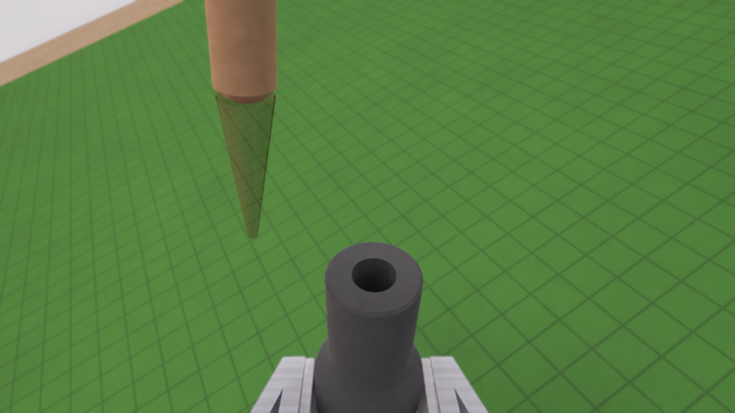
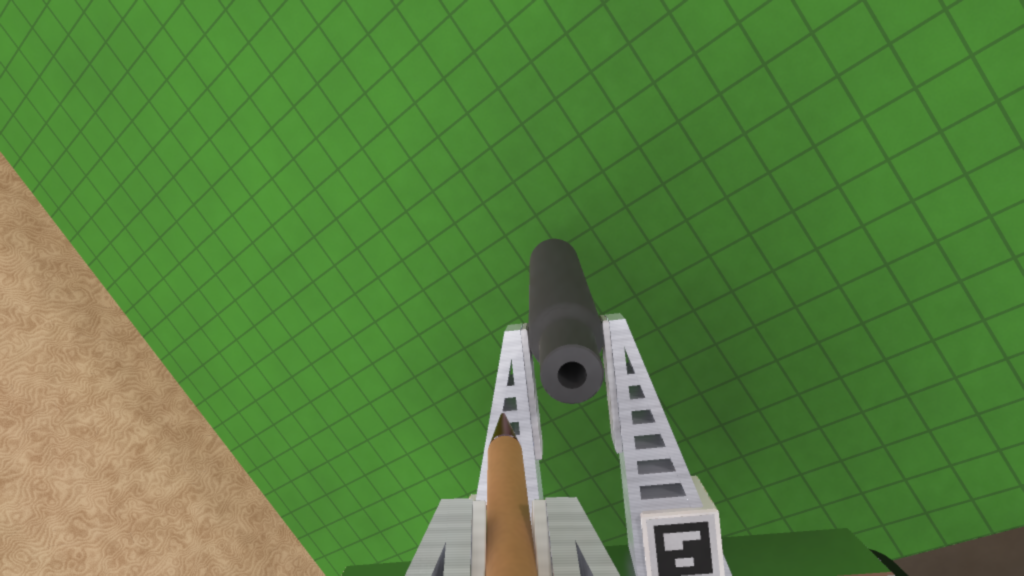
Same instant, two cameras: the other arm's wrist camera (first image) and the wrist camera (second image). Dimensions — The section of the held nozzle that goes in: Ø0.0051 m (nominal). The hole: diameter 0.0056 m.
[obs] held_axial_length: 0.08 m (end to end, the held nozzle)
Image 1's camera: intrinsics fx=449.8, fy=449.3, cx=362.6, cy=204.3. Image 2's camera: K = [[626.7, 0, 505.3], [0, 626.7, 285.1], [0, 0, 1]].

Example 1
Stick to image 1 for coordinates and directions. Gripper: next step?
Swing the held nozzle's tail end 5° left and 5° to the near side, pivoting on its tip. Move the held nozzle 14 mm right and 1 mm to the far side. Then slide it straight in.
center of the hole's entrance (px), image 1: (374, 274)
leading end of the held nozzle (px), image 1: (252, 235)
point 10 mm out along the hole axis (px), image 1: (377, 214)
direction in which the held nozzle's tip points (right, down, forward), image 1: [-0.10, 0.82, 0.56]
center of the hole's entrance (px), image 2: (572, 375)
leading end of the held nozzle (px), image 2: (502, 415)
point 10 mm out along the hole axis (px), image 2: (575, 396)
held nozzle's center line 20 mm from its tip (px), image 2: (505, 461)
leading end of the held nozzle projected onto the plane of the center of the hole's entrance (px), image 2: (505, 394)
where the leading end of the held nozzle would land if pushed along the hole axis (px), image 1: (263, 290)
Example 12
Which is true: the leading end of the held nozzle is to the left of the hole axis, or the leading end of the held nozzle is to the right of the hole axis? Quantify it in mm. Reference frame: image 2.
13 mm left
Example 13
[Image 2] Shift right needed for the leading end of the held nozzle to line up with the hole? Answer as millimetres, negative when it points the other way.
13
